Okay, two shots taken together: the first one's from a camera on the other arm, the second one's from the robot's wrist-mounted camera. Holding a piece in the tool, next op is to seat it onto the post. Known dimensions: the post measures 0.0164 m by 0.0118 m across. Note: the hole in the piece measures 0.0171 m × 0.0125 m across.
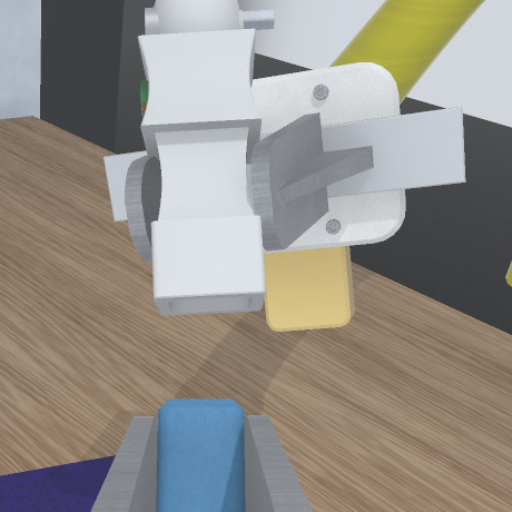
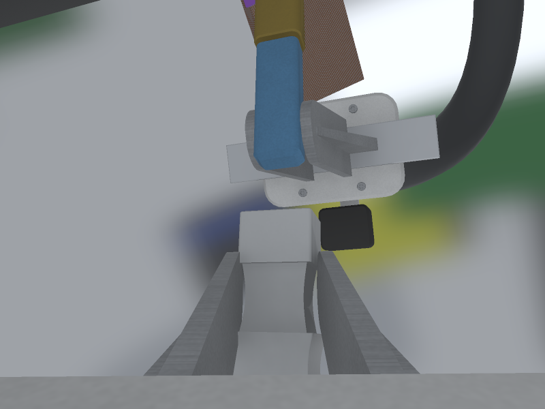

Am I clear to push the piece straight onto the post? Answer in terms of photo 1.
No. Swing the piece's tail end 2.7 deg to the right and 5.6 deg away from the viewer, pivoting on its leading end. Move the piece 1.8 mm to the left and 3.5 mm toward the viewer. Then guide it straight on.
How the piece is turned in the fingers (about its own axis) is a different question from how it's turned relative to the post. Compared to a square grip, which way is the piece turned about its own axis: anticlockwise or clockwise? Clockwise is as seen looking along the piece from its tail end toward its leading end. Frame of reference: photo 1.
anticlockwise
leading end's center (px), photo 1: (210, 304)
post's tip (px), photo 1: (201, 402)
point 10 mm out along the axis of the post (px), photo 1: (201, 353)
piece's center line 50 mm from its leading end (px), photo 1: (199, 84)
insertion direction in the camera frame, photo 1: [0.00, 0.96, -0.27]
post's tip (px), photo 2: (279, 163)
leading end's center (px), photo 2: (281, 216)
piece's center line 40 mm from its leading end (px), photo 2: (279, 348)
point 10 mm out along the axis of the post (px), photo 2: (279, 189)
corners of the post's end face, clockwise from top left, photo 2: (258, 160), (294, 155), (299, 166), (265, 170)
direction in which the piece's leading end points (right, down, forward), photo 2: [0.02, -0.96, 0.29]
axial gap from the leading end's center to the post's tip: 21.3 mm
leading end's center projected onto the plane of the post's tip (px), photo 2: (281, 157)
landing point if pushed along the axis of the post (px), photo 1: (210, 405)
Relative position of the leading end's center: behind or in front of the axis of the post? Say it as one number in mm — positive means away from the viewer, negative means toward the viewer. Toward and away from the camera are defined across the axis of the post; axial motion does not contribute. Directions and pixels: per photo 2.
-3.8
